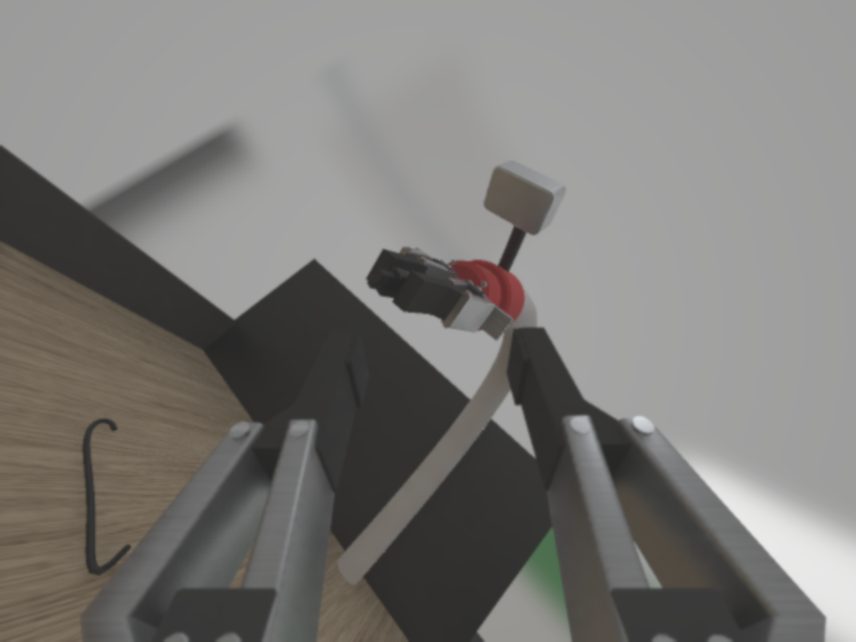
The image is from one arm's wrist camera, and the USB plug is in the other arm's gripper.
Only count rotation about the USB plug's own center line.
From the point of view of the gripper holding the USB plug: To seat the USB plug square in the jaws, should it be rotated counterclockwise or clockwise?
clockwise

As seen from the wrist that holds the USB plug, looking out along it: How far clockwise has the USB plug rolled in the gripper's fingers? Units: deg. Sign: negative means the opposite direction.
-17
